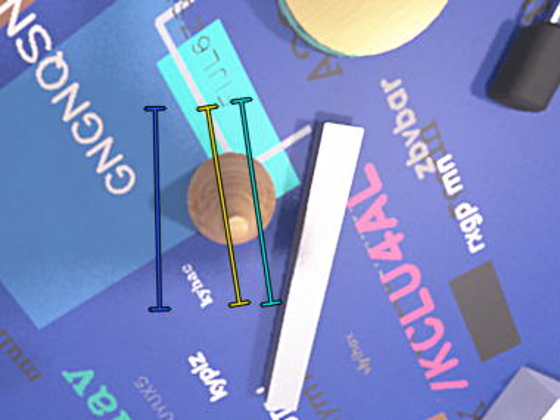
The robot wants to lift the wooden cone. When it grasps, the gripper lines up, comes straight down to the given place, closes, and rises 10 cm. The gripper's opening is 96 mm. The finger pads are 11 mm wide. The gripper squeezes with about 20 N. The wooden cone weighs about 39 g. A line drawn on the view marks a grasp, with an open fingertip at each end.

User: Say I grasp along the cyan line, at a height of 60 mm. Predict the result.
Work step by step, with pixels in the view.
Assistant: Open fingertips: (241, 100) and (271, 303)
Way in: clear.
The fingers overlap it by 13 mm from their tips.
They only catch its edge, so the first finger pushes it aside.
Answer: A finger catches its edge, and pushes it aside.
